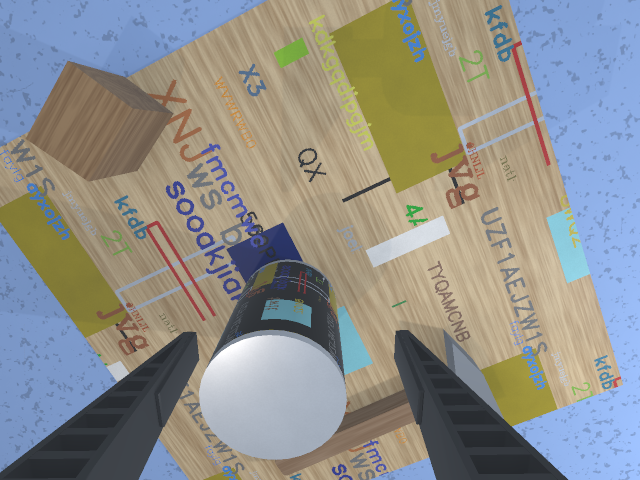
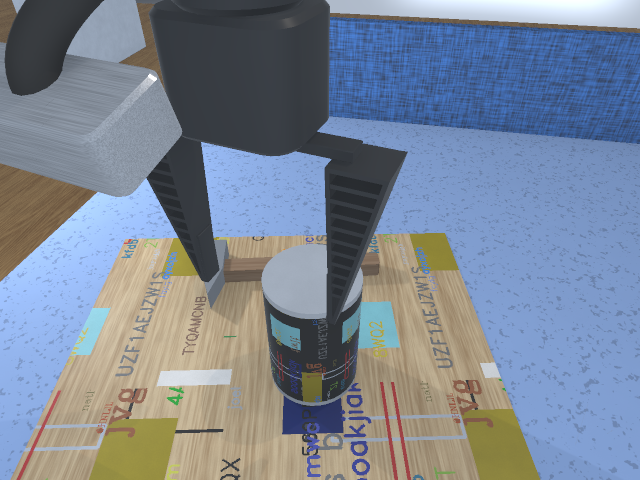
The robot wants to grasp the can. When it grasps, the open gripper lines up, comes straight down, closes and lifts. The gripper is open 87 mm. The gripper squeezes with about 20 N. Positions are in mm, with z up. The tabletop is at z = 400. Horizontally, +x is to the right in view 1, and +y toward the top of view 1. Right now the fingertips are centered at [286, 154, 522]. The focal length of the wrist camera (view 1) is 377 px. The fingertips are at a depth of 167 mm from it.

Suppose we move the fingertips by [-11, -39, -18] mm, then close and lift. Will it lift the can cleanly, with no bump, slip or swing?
Yes

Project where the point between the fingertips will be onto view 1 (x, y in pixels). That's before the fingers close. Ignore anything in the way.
[278, 392]

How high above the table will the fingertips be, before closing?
104 mm

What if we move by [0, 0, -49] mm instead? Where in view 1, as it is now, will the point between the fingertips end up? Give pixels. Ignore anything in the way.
[301, 297]

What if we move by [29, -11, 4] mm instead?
[362, 372]

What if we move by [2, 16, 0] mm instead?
[301, 311]

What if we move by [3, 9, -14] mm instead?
[303, 312]

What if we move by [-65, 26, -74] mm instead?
[195, 242]

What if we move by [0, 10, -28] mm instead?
[299, 297]

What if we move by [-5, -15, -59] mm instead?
[293, 313]
